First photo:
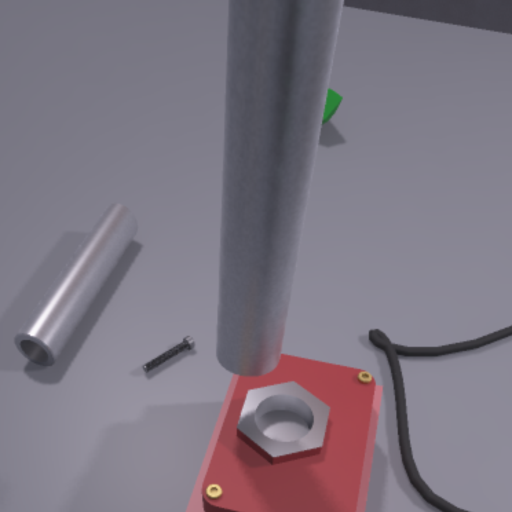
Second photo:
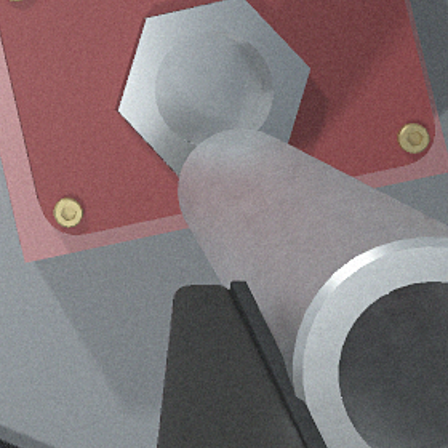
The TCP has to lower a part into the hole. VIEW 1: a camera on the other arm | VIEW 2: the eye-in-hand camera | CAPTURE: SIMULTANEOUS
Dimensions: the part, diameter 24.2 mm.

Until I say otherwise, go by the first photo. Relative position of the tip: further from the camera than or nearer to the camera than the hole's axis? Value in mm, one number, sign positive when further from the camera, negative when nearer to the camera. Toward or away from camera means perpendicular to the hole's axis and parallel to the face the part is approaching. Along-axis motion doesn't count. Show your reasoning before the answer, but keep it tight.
Tip at (248, 354), hole at (284, 417)
Gap along the axis ≈ 27.2 mm
Pushed straight in, it lands at (245, 401)
Its miss has a component of 12.1 px further from the camera
Scale that way ≈ 1.86 px/mm
Offset = 12.1 / 1.86 = 6.5 mm
Final answer: 6.5

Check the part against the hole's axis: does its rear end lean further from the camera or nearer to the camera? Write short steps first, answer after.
Tip at (248, 354)
50 mm back along its center line: (262, 217)
If it were straight, that would be at (255, 225)
The difference has a component of 8.7 px further from the camera
At about 2.1 px/mm, that's 8.7 / 2.1 = 4.1 mm
Its rear end leans asin(4.1 / 50) = 5° that way, so its tip points nearer to the camera
Final answer: further

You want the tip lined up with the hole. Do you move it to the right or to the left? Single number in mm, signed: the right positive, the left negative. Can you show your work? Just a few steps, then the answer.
Tip at (248, 354), hole at (284, 417)
Gap along the axis ≈ 27.2 mm
Pushed straight in, it lands at (245, 401)
Its miss has a component of 40.2 px to the left
Scale that way ≈ 2.36 px/mm
Offset = 40.2 / 2.36 = 17.0 mm
Final answer: 17.0

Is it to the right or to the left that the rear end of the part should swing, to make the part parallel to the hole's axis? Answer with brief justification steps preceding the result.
Tip at (248, 354)
50 mm back along its center line: (262, 217)
If it were straight, that would be at (255, 225)
The difference has a component of 6.1 px to the right
At about 3.47 px/mm, that's 6.1 / 3.47 = 1.8 mm
Its rear end leans asin(1.8 / 50) = 2° that way, so its tip points to the left
Final answer: left
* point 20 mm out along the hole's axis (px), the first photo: (289, 384)
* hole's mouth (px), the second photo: (214, 89)
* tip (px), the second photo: (243, 192)
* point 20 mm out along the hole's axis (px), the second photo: (234, 94)
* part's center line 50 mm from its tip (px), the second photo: (287, 234)
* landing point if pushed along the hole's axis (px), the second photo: (214, 175)
